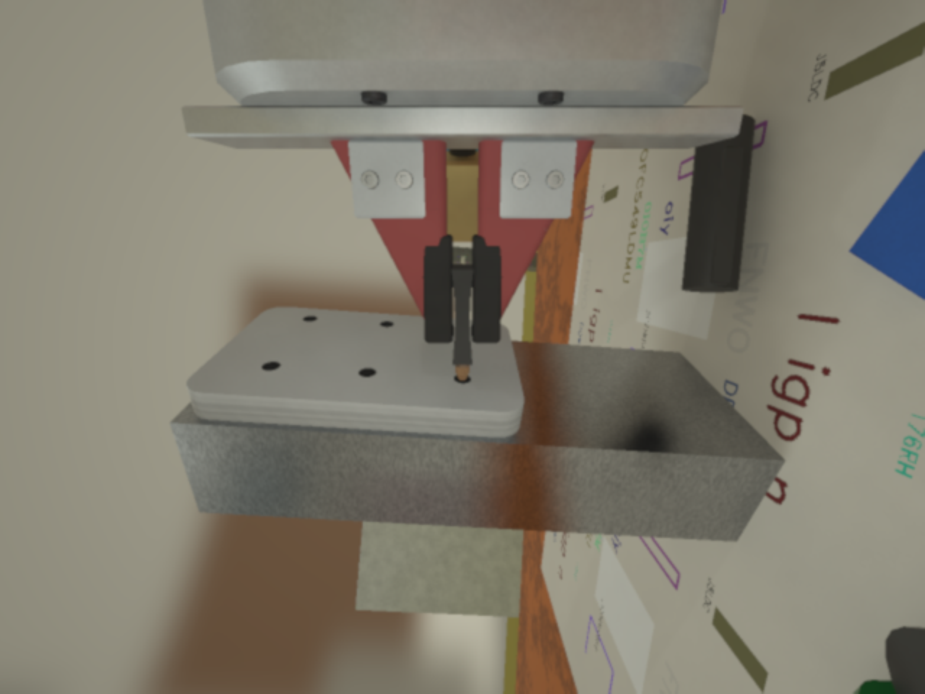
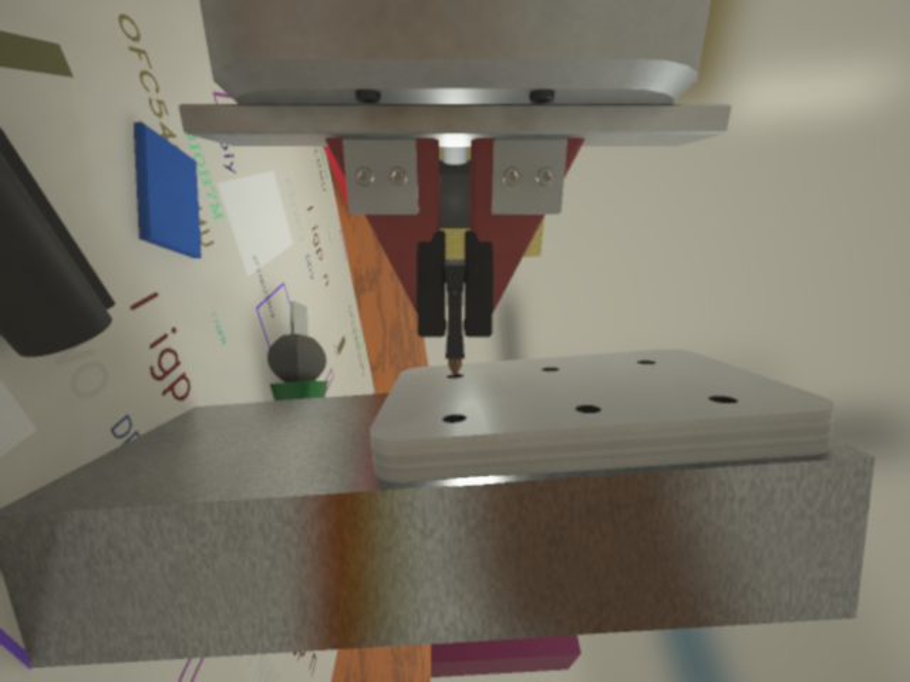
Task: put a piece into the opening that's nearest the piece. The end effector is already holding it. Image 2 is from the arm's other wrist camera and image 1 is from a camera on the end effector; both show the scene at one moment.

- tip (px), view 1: [462, 379]
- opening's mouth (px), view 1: [462, 378]
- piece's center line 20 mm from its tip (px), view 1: [462, 312]
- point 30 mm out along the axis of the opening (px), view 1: [471, 281]
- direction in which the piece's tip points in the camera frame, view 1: [0.00, 0.95, 0.33]
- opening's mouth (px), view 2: [455, 376]
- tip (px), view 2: [455, 372]
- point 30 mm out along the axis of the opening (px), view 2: [447, 272]
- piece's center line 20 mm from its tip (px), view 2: [455, 307]
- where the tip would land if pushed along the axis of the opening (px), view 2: [455, 375]
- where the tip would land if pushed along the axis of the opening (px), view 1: [462, 381]
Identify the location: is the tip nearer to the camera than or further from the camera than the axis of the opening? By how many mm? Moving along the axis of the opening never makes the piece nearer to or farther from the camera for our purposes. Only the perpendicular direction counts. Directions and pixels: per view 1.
1.3 mm nearer
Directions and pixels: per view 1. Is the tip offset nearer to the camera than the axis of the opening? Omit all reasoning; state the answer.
yes
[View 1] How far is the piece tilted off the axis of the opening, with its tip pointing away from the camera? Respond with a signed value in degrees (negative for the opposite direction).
-9
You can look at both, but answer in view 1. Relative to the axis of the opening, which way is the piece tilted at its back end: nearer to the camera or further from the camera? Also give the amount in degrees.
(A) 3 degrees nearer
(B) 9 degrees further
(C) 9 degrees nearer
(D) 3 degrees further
B
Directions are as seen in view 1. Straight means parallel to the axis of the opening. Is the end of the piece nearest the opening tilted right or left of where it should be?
right
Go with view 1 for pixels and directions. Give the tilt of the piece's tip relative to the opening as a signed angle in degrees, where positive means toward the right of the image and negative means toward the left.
+5°
